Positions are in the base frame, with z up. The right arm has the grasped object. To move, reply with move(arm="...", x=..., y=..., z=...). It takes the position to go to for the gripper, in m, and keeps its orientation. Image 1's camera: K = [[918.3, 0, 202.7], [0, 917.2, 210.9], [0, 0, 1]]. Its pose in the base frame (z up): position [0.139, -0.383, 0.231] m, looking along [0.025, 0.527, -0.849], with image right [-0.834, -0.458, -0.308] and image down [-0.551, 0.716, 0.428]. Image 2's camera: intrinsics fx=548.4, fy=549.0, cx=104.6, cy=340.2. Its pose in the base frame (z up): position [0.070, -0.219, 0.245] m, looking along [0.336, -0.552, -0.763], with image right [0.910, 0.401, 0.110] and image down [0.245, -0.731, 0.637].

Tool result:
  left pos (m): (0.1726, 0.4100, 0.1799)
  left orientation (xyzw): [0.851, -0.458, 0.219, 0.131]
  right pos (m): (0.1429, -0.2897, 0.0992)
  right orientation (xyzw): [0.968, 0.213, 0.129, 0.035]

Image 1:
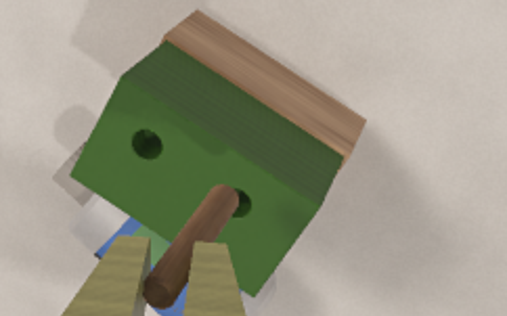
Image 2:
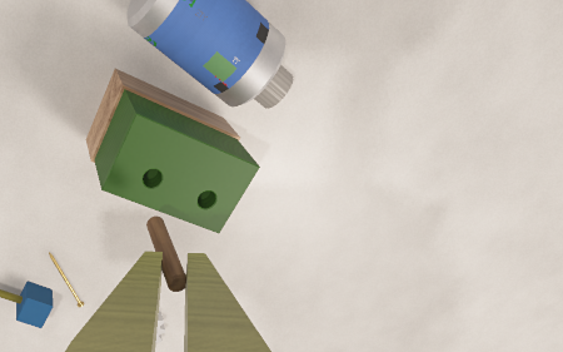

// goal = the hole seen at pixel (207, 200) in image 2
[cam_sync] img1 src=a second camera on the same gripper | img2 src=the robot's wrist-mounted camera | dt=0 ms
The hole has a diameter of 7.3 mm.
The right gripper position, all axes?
(0.1429, -0.2897, 0.0992)
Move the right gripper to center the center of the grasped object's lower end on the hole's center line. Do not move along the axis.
move(arm="right", x=0.1641, y=-0.2803, z=0.0992)
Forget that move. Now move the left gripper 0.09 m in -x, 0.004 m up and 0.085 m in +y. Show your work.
Now at (0.1726, 0.4100, 0.1799)
Move by (-0.0900, 0.0850, 0.0040)
x: 0.1726 - 0.0900 = 0.0826
y: 0.4100 + 0.0850 = 0.4950
z: 0.1799 + 0.0040 = 0.1839
So: move(arm="left", x=0.0826, y=0.4950, z=0.1839)
